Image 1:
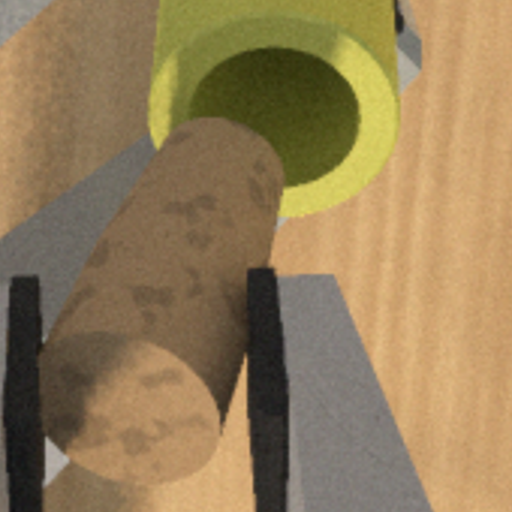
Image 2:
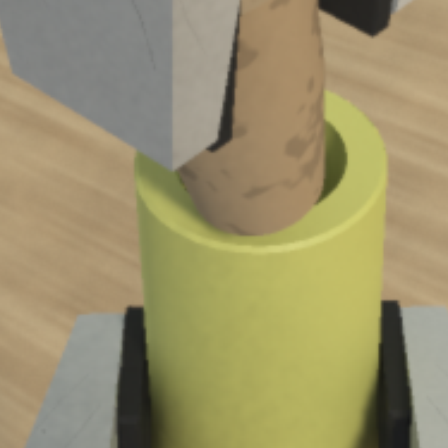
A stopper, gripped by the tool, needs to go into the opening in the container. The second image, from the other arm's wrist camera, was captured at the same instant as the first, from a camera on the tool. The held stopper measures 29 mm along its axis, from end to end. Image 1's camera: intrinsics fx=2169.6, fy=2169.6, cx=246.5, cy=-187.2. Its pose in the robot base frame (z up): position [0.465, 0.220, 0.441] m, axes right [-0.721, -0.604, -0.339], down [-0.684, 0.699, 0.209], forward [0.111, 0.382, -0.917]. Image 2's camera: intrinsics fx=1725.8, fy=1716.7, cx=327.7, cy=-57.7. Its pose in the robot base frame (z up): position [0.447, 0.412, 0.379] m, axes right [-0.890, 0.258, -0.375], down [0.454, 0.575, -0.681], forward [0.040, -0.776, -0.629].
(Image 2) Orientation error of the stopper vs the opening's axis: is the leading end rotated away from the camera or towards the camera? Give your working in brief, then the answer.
If it were straight, the stopper would be seen about 46° from end-on
It's seen about 36° from end-on
Its back end leans 46 - 36 = 10° towards the camera, so its leading end points away from the camera
=> away

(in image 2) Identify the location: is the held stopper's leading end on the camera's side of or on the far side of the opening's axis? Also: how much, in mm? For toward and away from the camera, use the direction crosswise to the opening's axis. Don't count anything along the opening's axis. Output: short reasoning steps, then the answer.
Image 2: leading end at (257, 179), opening at (260, 157)
Image 1: leading end at (221, 170), opening at (274, 119)
Let g be the gap along the axis, d the offset away from image 2's camera, and s the offset to the right in image 2
s ≈ -0.3 mm
In image 2 it looks -1.8 mm out along the axis: 0.73 g + 0.69 d = -1.8
In image 1 it looks 4.4 mm out along the axis: 0.58 g - 0.53 d + 0.61 s = 4.4
Solving: g = 2.8 mm, d = -5.6 mm
=> 5.6 mm to the camera's side

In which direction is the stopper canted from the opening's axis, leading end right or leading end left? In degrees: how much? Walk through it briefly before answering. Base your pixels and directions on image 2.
Leading end at (257, 179)
10 mm back along its center line: (240, 105)
If it were straight, that would be at (255, 86)
The difference has a component of 15.9 px left
At about 12.91 px/mm, that's 15.9 / 12.91 = 1.2 mm
Its back end leans asin(1.2 / 10) = 7° that way, so its leading end points right
=> 7° right

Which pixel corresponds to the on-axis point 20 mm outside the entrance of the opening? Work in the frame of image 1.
(271, 272)

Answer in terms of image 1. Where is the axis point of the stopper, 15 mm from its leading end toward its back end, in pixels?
(173, 287)

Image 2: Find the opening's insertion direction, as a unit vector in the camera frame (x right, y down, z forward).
[-0.01, 0.81, 0.59]

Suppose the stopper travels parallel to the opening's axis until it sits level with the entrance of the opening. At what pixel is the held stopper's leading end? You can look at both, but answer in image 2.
(257, 203)

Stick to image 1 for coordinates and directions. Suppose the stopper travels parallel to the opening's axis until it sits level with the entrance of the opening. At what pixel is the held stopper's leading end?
(222, 150)

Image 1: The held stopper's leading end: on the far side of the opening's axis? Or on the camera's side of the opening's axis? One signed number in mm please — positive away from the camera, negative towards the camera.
3.5

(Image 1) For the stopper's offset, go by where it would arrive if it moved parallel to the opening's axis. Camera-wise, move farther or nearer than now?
Nearer
